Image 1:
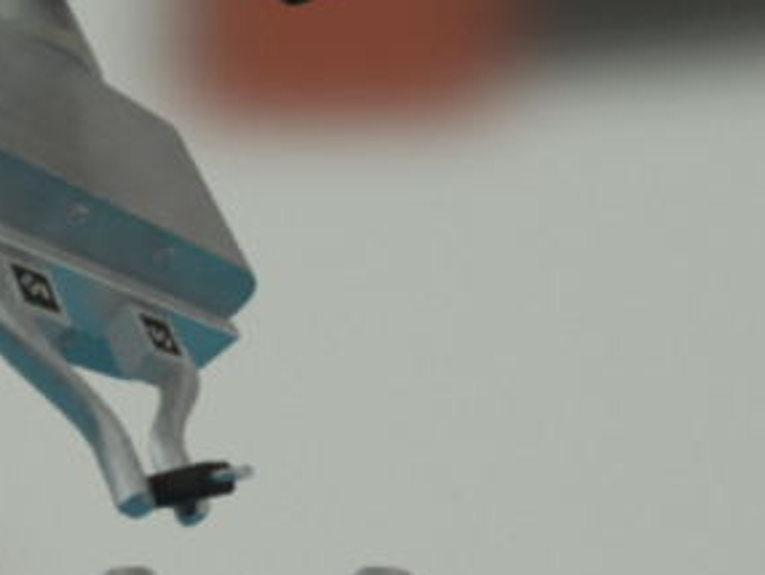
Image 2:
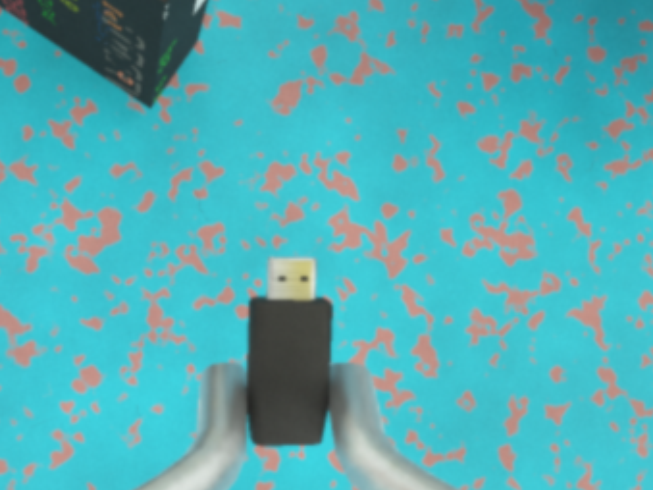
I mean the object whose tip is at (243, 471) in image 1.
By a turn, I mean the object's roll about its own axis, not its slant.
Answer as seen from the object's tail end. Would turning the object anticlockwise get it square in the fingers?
yes

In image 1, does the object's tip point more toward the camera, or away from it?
toward

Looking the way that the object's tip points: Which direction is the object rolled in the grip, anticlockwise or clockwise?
clockwise

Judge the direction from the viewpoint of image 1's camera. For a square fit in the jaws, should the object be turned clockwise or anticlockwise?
clockwise
